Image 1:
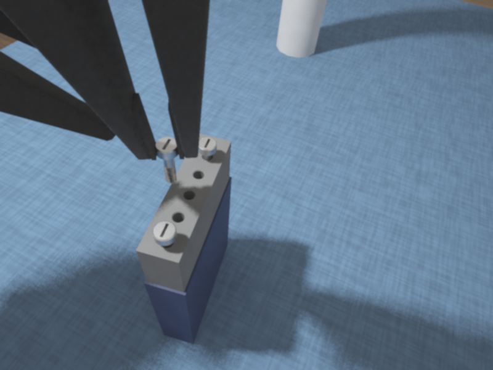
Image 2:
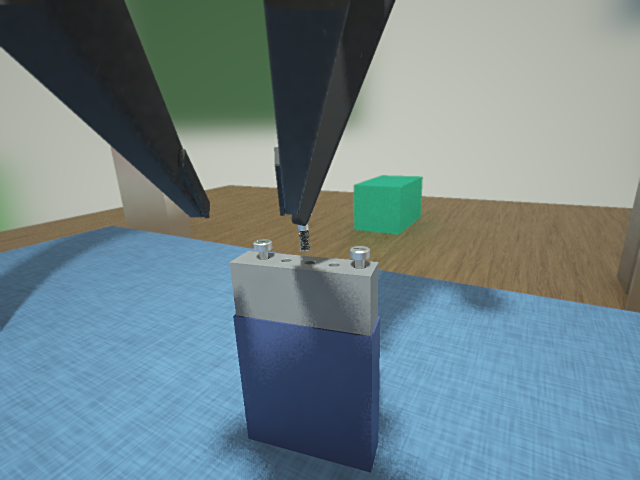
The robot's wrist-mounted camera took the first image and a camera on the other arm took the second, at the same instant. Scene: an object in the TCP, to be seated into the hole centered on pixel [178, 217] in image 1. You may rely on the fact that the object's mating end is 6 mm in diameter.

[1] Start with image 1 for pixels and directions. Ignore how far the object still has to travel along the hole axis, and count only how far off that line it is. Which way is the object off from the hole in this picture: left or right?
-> left
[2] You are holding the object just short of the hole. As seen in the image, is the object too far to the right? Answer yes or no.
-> No
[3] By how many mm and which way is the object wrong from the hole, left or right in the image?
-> 1 mm left
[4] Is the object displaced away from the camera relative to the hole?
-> Yes
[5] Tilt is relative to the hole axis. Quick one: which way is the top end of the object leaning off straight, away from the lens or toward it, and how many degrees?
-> Away from the lens, 2°
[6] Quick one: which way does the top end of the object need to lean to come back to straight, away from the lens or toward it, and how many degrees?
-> Toward the lens, 2°
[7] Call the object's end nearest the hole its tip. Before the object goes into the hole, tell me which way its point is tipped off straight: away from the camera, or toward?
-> Toward
